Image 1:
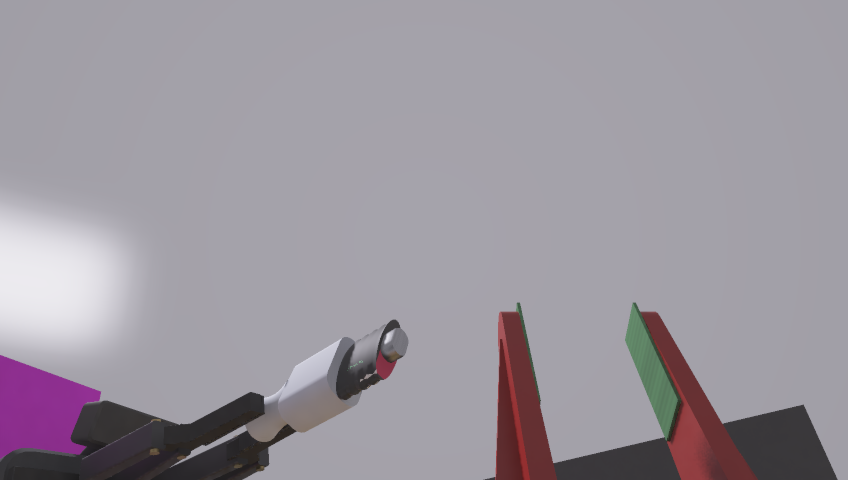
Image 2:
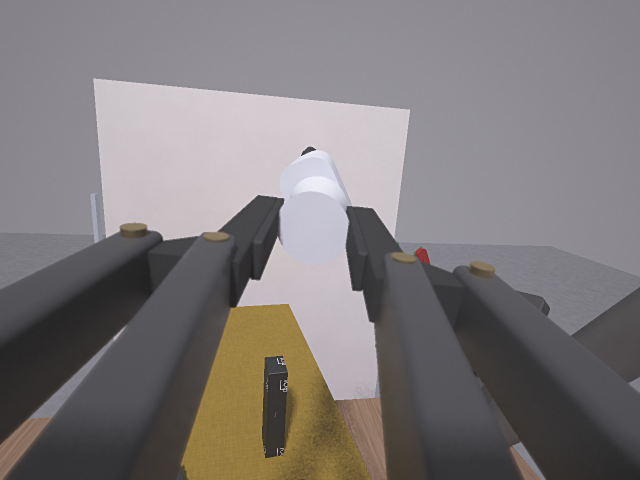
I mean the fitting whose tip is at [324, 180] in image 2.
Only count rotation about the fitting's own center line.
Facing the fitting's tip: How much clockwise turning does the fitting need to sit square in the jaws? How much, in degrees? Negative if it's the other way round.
-30.5
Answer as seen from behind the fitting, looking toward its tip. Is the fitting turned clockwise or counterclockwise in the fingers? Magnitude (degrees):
30.5° counterclockwise
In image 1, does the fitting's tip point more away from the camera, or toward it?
Toward
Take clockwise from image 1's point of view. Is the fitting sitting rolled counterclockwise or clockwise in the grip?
Clockwise
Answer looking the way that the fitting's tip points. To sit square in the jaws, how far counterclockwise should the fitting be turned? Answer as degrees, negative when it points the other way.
-30.5
